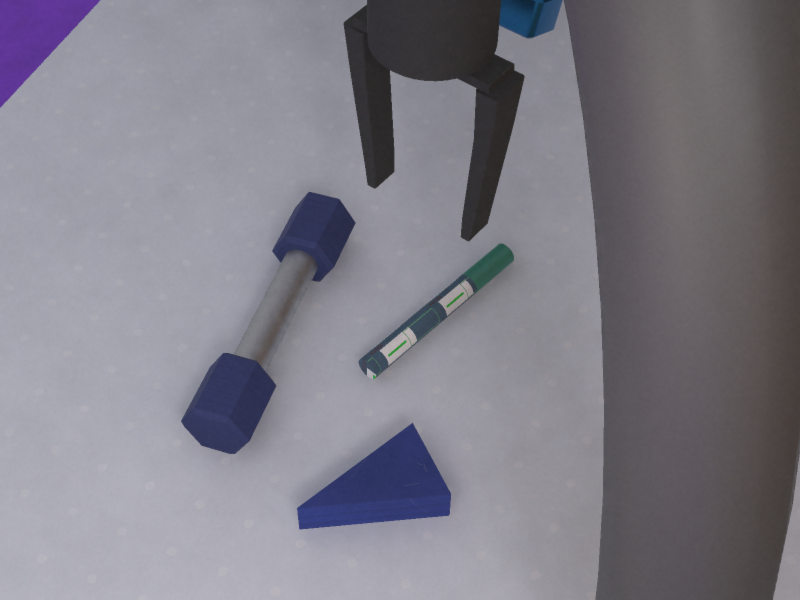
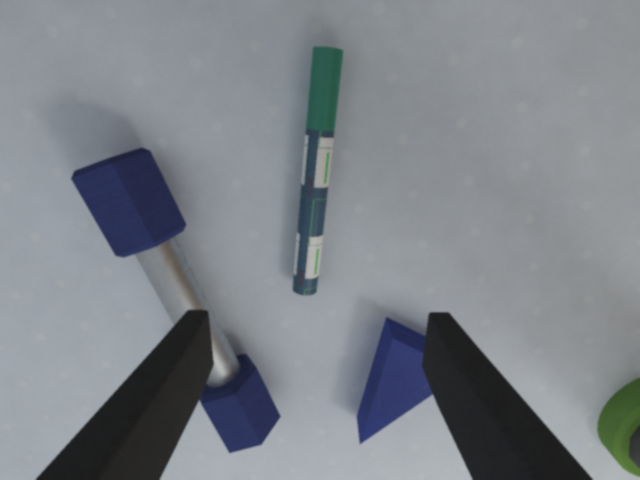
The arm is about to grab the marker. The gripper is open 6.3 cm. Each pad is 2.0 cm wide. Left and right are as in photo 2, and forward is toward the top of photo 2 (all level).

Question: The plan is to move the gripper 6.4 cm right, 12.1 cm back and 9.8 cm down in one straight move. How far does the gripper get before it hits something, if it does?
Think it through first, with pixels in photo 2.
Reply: Path of the gripper's tip: (318, 340) to (417, 406)
Height above the table: 13.0 cm to 3.2 cm
Nothing is in the way.
Answer: All the way
